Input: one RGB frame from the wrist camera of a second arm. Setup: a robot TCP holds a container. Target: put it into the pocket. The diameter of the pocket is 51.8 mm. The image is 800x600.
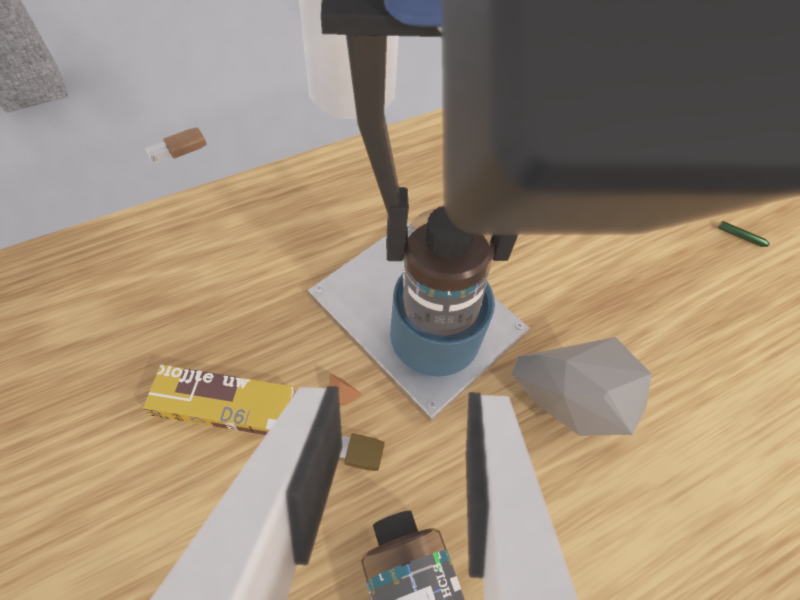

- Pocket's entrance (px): (444, 298)
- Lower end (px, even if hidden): (441, 302)
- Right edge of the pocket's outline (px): (488, 308)
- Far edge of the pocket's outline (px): (452, 262)
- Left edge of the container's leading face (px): (407, 295)
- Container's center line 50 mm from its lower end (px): (448, 248)
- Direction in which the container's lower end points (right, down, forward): [0.01, 0.52, 0.86]
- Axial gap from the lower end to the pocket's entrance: 9.5 mm
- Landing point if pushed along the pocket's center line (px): (439, 311)
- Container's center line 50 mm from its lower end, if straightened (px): (454, 248)

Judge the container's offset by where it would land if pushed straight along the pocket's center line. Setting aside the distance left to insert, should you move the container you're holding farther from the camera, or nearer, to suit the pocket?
Farther

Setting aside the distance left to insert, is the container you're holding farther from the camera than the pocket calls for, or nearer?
Nearer

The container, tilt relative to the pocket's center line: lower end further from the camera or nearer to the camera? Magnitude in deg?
Further, 1°

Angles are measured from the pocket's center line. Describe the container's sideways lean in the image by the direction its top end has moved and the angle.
Left, 3°
